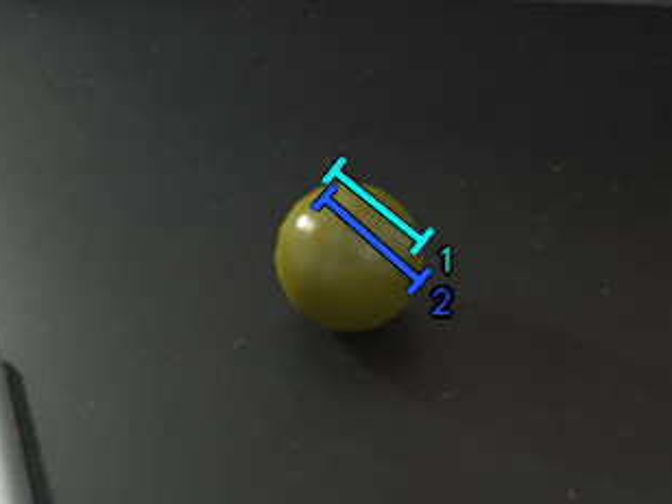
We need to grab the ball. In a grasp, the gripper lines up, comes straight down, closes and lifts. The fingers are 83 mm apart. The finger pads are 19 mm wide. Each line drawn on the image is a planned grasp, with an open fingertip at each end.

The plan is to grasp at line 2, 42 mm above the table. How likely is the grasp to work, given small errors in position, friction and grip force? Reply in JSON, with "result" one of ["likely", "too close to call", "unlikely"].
{"result": "likely"}
